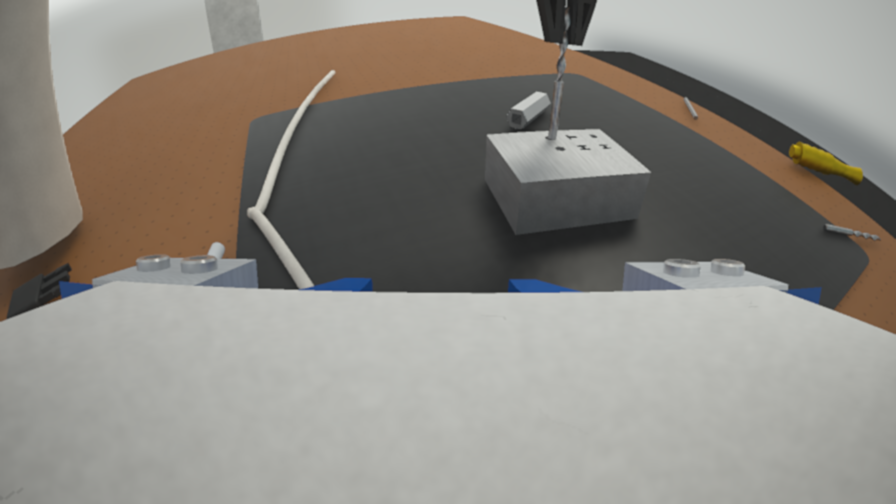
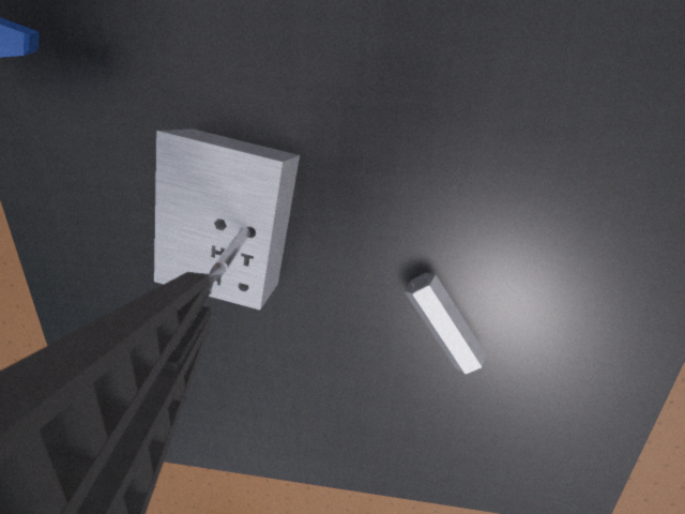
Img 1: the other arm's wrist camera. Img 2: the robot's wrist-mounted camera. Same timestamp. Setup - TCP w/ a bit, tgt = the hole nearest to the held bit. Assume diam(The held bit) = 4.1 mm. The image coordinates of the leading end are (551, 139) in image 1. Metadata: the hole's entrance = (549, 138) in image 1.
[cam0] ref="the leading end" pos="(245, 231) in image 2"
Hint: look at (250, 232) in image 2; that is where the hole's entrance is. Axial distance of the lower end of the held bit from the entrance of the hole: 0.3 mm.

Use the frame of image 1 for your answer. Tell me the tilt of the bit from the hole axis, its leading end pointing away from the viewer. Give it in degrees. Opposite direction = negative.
-8
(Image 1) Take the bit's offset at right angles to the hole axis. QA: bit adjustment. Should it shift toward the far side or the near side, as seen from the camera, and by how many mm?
Far side, 2 mm
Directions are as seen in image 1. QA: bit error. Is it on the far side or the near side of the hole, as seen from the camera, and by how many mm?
Near side, 2 mm
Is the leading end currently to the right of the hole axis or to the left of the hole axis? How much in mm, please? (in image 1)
1 mm right
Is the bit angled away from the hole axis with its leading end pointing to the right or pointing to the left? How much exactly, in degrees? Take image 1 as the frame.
1 degree left
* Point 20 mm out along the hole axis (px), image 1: (554, 97)
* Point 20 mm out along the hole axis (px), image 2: (227, 250)
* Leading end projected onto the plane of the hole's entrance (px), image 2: (245, 231)
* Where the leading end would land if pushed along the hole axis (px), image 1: (551, 139)
